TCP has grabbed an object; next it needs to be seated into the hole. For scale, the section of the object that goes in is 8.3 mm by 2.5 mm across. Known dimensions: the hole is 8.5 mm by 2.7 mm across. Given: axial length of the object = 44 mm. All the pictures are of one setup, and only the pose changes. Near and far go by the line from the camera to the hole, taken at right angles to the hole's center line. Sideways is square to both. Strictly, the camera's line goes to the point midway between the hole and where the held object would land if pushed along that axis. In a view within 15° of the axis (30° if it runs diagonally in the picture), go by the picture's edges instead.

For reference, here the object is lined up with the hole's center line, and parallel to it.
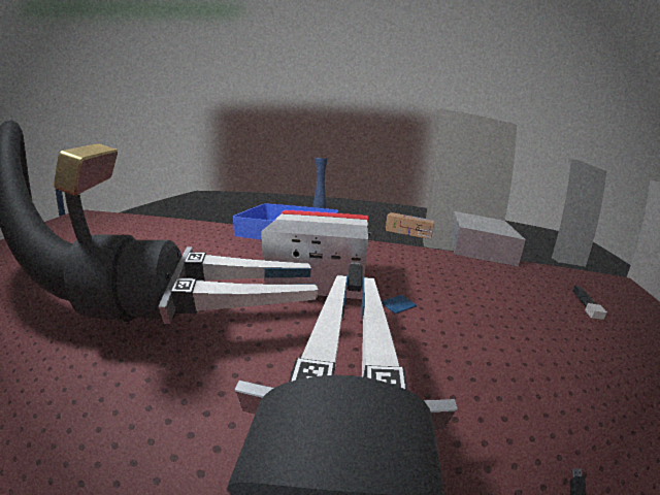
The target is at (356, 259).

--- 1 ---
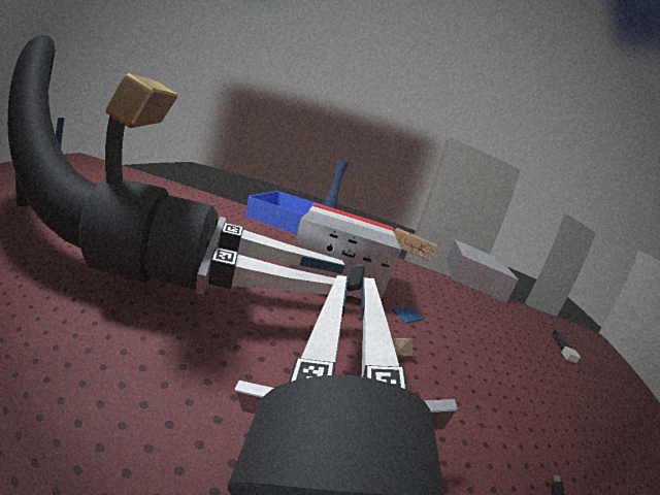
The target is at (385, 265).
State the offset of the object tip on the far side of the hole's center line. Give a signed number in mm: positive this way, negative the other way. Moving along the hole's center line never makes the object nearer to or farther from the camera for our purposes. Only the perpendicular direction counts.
-11.8
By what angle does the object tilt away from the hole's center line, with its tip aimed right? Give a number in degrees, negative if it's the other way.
5
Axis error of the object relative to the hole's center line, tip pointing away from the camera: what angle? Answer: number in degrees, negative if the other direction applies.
2
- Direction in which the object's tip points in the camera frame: [0.19, -0.29, 0.94]

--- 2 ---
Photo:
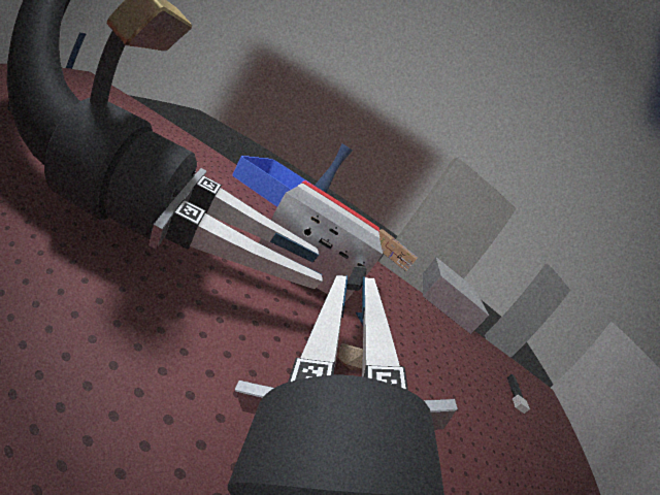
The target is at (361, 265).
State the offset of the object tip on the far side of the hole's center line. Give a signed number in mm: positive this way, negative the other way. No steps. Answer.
0.0
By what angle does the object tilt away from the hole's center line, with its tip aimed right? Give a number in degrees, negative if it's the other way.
7
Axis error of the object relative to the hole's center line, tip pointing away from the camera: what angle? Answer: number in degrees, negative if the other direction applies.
6
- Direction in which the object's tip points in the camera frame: [0.24, -0.25, 0.94]

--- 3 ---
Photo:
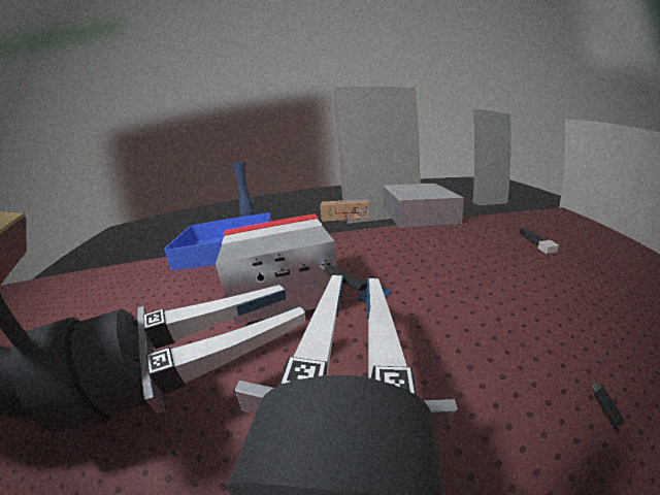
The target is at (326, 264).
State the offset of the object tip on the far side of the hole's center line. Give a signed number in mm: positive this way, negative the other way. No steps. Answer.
-1.8
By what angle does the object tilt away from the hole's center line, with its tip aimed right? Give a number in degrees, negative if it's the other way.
-24
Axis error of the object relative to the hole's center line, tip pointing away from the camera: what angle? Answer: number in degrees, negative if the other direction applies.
-15
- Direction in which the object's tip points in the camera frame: [-0.69, -0.31, 0.66]

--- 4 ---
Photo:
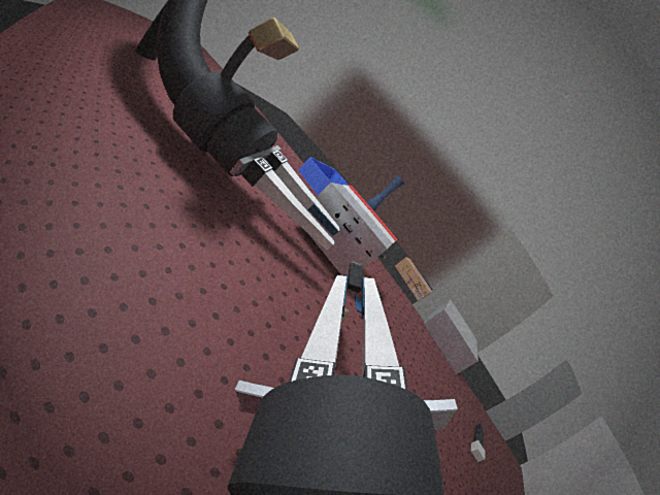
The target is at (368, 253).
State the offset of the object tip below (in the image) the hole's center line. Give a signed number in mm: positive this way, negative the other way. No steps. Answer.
-2.9
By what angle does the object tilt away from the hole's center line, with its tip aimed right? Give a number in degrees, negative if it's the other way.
-14
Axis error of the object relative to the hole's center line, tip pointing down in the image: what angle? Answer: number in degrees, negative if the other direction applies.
-11
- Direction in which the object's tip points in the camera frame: [0.11, -0.35, 0.93]

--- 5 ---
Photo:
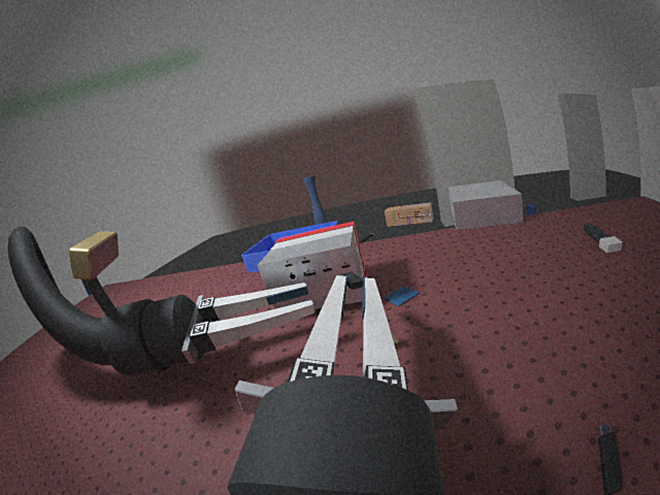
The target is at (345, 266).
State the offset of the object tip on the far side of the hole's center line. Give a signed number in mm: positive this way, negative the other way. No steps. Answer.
-3.4
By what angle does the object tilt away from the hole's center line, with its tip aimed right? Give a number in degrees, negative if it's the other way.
-12
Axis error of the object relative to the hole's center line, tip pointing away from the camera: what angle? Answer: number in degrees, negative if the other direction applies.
17
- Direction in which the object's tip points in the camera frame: [-0.13, -0.08, 0.99]

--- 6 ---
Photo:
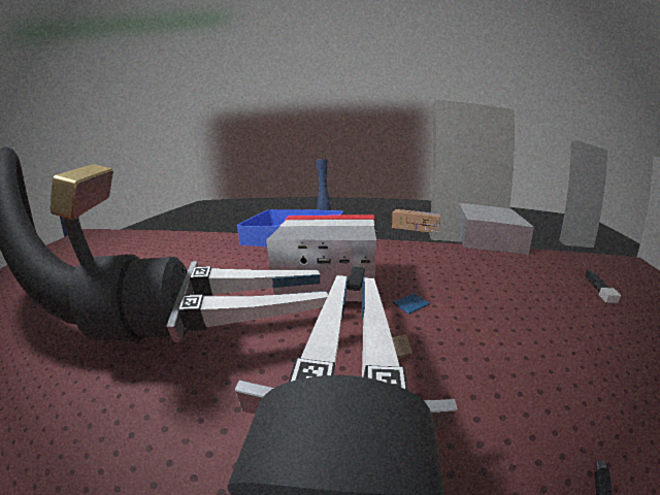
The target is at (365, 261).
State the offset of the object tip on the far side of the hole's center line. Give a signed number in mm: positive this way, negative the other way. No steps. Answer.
3.1
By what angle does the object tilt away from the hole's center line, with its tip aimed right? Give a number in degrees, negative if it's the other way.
4
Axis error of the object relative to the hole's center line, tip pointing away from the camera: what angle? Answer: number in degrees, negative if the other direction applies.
5
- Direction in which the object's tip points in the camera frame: [0.19, -0.27, 0.95]
